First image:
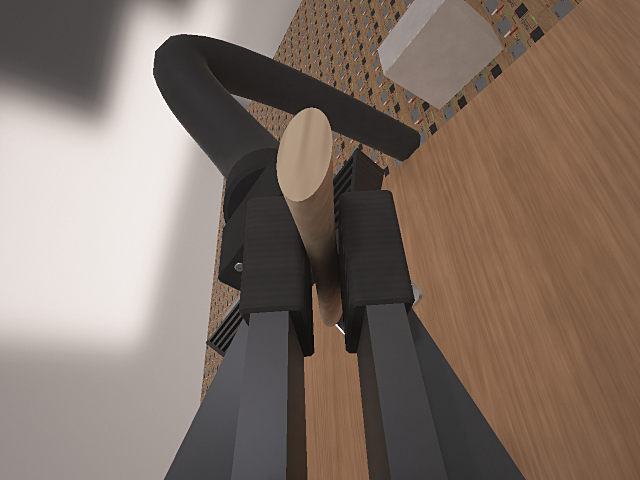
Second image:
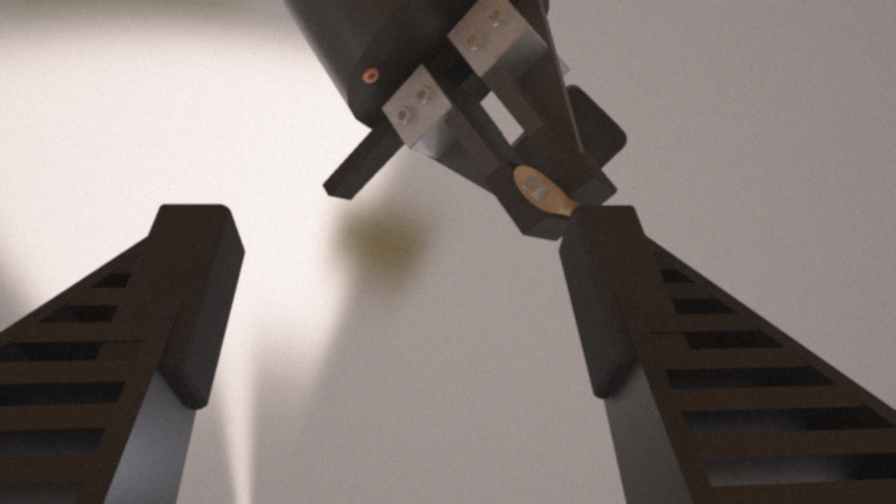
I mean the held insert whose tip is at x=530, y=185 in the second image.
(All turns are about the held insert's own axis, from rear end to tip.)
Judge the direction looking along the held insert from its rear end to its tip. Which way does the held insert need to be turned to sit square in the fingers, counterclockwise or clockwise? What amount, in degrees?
8° counterclockwise
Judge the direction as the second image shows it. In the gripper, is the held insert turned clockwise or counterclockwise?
counterclockwise
